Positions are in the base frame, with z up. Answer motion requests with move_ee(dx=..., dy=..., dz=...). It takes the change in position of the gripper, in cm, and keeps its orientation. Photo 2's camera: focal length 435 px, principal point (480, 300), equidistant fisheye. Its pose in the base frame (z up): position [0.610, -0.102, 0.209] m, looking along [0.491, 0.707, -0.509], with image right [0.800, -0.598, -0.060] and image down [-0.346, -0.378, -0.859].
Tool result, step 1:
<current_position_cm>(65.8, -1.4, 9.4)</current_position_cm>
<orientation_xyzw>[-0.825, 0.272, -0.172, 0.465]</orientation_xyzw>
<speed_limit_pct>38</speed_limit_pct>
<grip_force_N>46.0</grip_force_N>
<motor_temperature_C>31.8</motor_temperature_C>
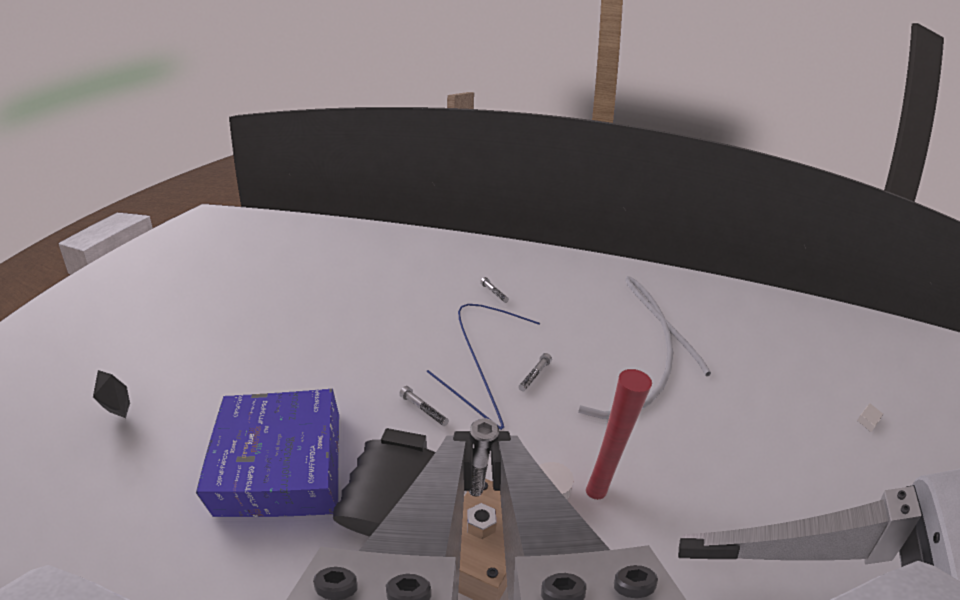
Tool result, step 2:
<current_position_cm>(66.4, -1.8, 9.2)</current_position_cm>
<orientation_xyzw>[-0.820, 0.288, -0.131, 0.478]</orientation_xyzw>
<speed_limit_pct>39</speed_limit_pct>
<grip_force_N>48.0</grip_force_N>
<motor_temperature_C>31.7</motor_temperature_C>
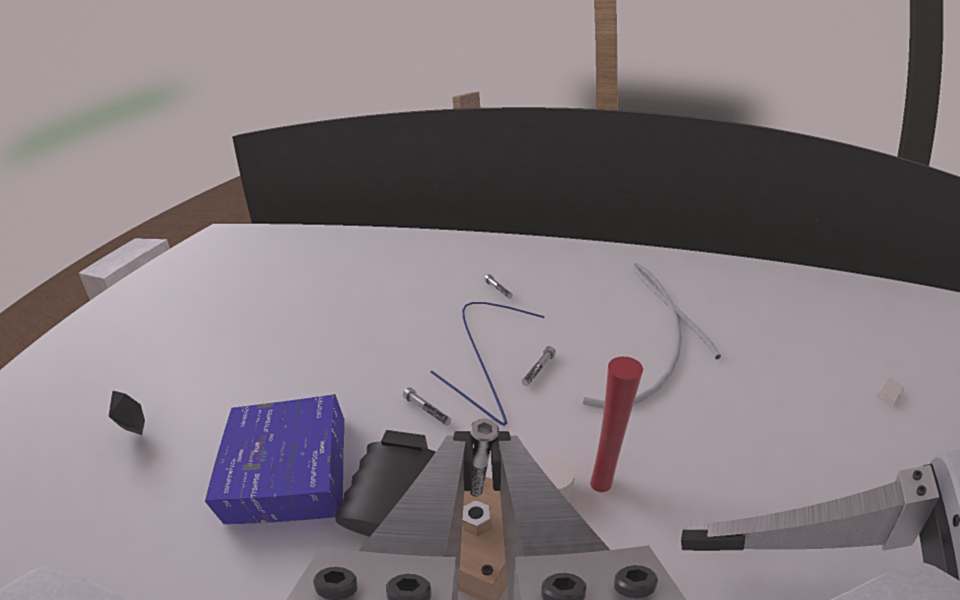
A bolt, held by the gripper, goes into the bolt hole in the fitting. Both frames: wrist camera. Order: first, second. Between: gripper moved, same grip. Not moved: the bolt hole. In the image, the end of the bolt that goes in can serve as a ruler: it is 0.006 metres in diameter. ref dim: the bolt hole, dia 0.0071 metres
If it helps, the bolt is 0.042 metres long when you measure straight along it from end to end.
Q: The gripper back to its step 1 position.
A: move_ee(dx=-0.6, dy=0.4, dz=0.2)
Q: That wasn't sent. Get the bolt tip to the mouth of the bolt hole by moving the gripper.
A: move_ee(dx=0.2, dy=0.5, dz=-2.5)
